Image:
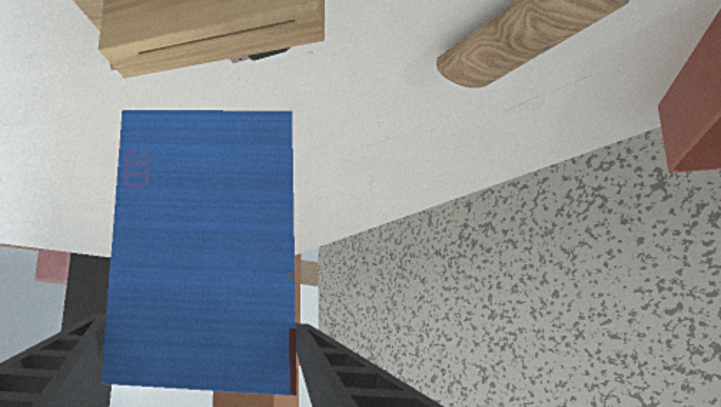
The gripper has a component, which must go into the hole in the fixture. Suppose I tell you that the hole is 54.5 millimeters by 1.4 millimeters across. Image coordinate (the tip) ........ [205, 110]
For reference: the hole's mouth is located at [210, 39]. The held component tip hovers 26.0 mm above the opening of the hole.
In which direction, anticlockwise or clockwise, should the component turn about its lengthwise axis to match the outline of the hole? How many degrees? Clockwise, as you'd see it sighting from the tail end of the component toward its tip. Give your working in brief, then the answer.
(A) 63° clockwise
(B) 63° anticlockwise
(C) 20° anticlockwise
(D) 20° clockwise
Across its tip, its midline runs from [126, 110] to [287, 110]
Matched to the hole, that would run from [134, 123] to [287, 96]
So it's rolled about 20° clockwise
So: C

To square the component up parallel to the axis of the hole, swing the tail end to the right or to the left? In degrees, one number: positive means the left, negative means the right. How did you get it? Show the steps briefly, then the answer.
Tip at [205, 110]
50 mm back along its center line: [200, 263]
If it were straight, that would be at [195, 263]
The difference has a component of 5.4 px to the right
At about 3.39 px/mm, that's 5.4 / 3.39 = 1.6 mm
Its tail end leans asin(1.6 / 50) = 2° that way, so its tip points to the left
So: 2

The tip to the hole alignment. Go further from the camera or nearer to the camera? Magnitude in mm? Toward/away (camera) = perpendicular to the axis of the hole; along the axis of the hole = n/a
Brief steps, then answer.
Tip at [205, 110], hole at [210, 39]
Gap along the axis ≈ 26.0 mm
Pushed straight in, it lands at [210, 39]
Its miss has a component of 0.2 px nearer to the camera
Scale that way ≈ 1.88 px/mm
Offset = 0.2 / 1.88 = 0.1 mm
So: Further, 0.1 mm

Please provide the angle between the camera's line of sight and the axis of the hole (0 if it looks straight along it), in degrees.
55°
